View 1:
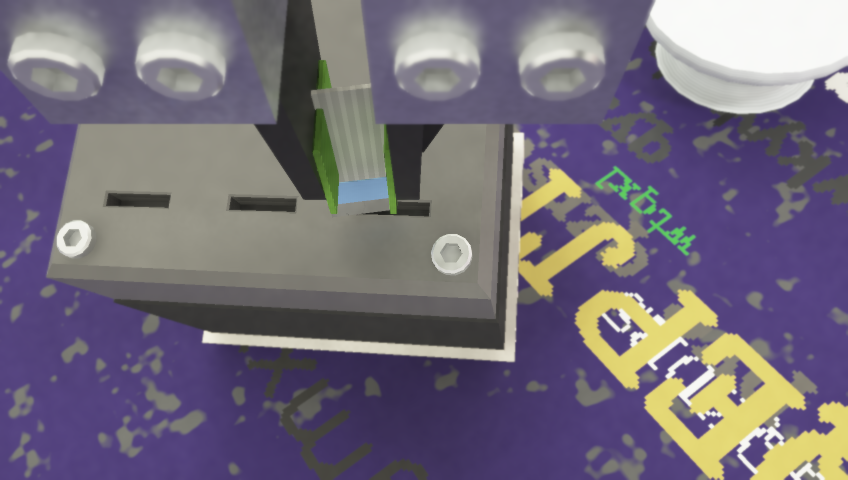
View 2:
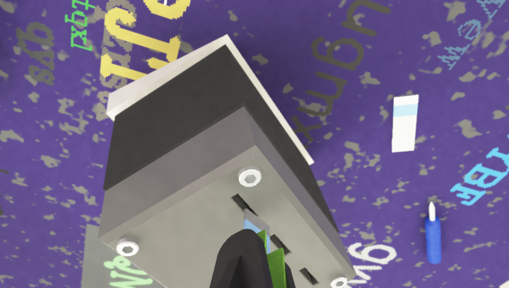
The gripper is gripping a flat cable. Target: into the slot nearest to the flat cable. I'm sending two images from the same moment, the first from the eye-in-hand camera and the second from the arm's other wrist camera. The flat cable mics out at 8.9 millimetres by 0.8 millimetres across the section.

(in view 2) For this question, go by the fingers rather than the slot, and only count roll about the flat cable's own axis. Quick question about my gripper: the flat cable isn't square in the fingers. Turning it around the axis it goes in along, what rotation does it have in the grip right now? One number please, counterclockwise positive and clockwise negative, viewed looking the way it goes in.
8°
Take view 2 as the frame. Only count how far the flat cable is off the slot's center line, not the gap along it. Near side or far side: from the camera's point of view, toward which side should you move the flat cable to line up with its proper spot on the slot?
Near side
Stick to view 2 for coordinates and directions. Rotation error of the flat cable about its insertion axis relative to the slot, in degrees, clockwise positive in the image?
-12
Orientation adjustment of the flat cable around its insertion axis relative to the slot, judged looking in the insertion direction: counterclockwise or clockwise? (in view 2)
clockwise
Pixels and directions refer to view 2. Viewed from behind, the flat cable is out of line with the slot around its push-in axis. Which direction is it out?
Counterclockwise
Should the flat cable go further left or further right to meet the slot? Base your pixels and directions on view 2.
left
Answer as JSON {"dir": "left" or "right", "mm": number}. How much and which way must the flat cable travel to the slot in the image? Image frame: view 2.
{"dir": "left", "mm": 2.4}
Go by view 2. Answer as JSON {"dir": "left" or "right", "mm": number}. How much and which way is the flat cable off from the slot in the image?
{"dir": "right", "mm": 2.4}
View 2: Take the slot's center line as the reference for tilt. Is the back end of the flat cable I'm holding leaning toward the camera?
Yes.
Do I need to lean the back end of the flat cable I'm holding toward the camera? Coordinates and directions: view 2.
No.
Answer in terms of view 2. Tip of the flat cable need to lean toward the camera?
Yes
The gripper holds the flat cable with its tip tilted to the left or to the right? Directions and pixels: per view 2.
The tip is tilted to the right.
